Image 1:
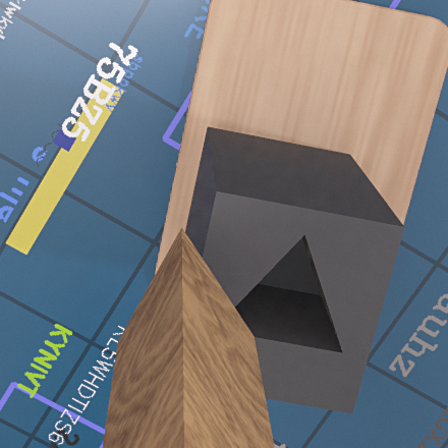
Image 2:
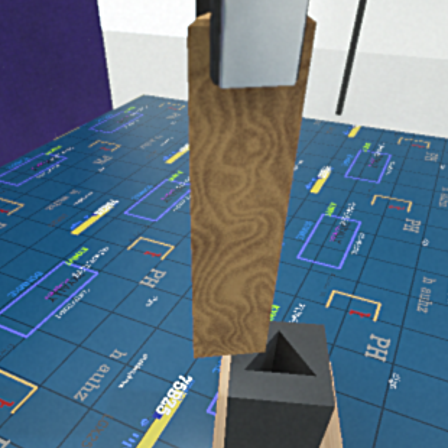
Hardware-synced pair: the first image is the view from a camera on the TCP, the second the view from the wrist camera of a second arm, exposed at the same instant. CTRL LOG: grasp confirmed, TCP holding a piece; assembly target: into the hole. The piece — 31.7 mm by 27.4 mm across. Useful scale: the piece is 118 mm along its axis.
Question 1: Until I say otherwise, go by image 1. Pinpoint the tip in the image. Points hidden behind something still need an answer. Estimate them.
(184, 300)

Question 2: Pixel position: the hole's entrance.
(286, 306)

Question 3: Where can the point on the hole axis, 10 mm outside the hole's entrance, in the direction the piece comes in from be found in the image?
(292, 324)

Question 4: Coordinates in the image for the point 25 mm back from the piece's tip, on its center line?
(185, 350)

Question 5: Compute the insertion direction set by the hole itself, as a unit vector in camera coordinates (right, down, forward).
[0.00, -0.27, 0.96]

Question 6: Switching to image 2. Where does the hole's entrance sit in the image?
(279, 357)

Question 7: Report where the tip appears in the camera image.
(225, 342)

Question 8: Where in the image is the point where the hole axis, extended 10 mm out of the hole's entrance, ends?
(282, 342)

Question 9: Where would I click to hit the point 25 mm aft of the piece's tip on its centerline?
(228, 299)

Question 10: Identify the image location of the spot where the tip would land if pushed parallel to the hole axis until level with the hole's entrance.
(225, 353)

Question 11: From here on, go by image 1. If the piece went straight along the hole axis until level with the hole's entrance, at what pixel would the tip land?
(184, 287)

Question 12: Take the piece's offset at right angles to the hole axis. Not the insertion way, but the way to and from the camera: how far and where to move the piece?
8.7 mm farther from the camera

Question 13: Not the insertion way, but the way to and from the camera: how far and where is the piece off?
8.7 mm too close to the camera

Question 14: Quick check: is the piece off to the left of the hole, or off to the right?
It's off to the left.

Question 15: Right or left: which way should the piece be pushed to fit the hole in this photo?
It should be pushed to the right.

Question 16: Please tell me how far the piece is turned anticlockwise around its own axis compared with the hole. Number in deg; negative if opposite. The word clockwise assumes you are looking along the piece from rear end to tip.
13

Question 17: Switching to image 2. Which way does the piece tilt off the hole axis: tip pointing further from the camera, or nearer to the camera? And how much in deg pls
0°

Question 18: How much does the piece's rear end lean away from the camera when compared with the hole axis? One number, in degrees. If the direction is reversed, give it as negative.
0
